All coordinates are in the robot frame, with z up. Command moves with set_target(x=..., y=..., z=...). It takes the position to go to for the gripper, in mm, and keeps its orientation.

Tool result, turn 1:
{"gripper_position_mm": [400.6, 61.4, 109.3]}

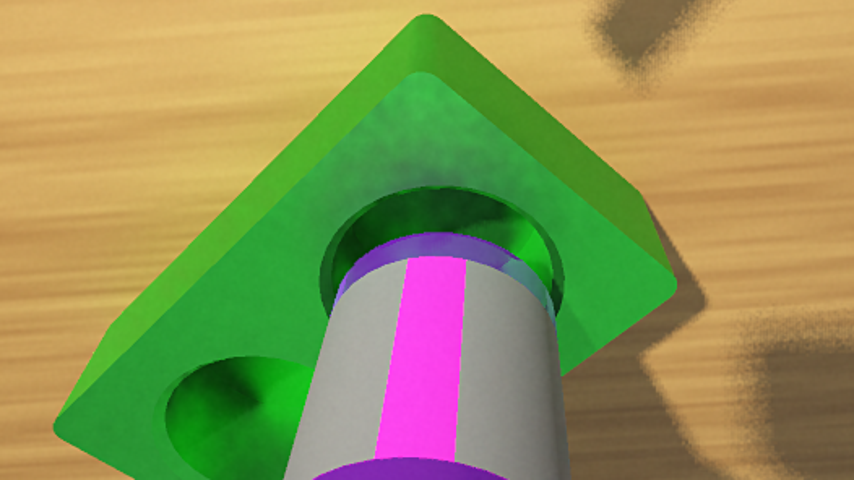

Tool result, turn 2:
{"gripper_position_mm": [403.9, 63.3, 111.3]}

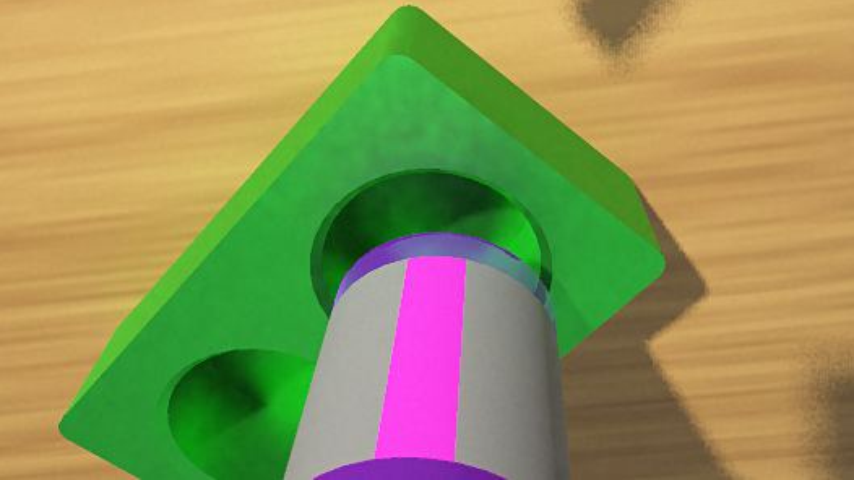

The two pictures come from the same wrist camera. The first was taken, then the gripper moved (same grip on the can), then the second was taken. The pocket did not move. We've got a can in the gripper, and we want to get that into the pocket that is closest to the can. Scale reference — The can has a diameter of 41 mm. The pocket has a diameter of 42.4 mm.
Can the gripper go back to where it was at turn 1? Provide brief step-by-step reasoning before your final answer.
Now at [403.9, 63.3, 111.3]
Move by [-3.3, -1.9, -2.0]
x: 403.9 - 3.3 = 400.6
y: 63.3 - 1.9 = 61.4
z: 111.3 - 2.0 = 109.3
Answer: set_target(x=400.6, y=61.4, z=109.3)
